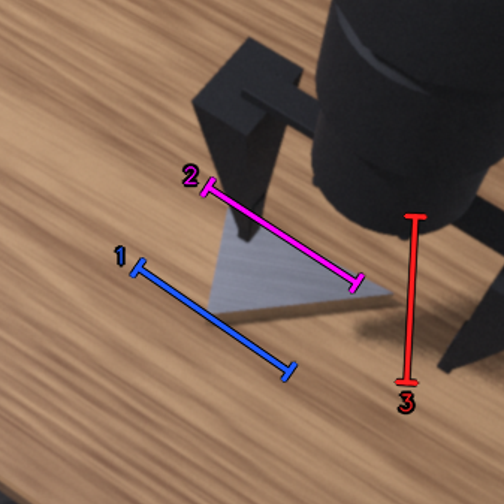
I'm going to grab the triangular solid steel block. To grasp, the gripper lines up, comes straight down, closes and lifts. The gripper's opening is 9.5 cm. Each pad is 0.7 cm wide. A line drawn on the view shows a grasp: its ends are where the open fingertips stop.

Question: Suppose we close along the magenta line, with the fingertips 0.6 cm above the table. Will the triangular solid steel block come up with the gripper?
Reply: No.
